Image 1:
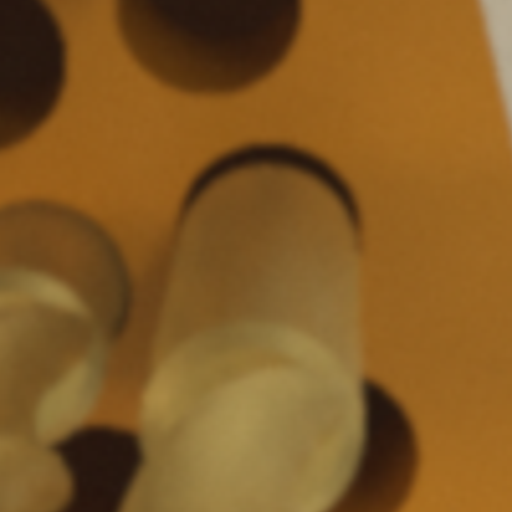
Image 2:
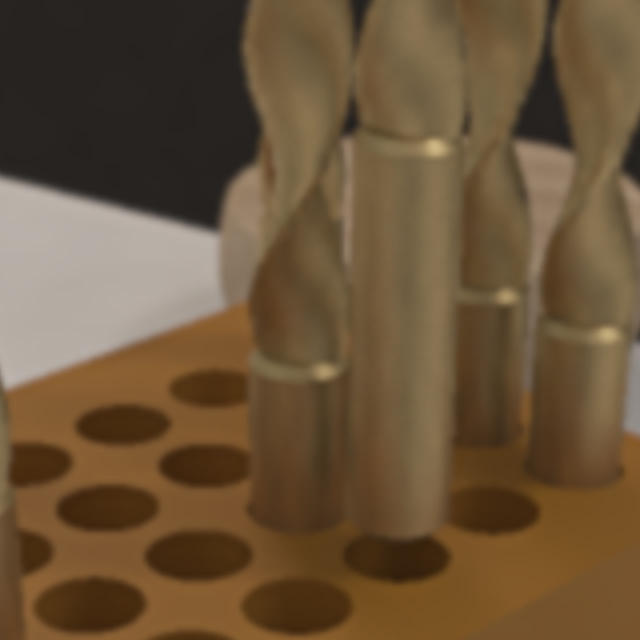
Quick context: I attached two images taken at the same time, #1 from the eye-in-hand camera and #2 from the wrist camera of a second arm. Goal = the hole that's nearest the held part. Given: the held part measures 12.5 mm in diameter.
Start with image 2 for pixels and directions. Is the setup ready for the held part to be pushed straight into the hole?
Yes. It's lined up and straight, so push it straight in.
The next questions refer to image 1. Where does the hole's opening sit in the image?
(269, 234)
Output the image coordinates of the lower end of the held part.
(268, 249)
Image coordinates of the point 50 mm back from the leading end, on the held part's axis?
(250, 439)
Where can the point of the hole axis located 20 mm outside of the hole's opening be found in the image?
(262, 296)
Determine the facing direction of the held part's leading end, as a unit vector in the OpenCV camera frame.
[0.00, -0.26, 0.97]
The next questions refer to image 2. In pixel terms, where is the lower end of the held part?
(397, 521)
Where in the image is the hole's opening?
(397, 556)
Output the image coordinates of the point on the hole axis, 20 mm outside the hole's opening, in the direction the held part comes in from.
(401, 408)
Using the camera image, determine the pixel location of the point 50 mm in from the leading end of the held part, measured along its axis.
(409, 119)
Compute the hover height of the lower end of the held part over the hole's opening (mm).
4.8 mm
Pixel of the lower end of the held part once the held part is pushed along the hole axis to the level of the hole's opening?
(396, 556)
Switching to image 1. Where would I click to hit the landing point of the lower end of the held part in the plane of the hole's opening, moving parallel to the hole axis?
(269, 235)
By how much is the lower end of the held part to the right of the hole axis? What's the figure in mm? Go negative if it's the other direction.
0.0
